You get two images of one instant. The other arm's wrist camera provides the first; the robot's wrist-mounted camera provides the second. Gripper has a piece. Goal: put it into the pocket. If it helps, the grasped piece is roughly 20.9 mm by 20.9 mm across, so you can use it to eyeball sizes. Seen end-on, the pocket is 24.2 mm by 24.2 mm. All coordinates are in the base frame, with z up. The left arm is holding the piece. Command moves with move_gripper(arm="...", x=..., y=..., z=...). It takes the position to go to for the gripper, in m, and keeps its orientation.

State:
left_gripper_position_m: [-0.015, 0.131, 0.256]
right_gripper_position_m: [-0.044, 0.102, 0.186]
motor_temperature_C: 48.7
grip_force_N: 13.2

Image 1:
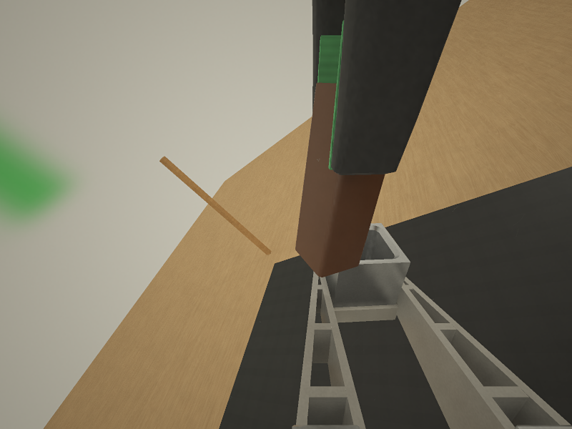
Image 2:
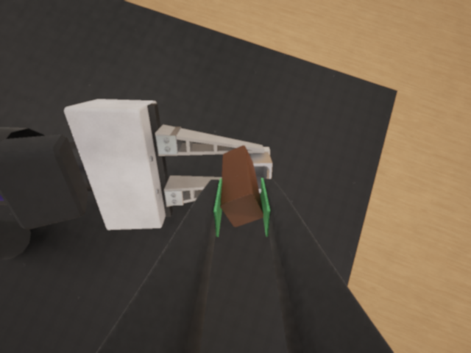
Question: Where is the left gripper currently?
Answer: [-0.015, 0.131, 0.256]

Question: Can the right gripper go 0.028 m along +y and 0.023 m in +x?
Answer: move_gripper(arm="right", x=-0.021, y=0.130, z=0.186)
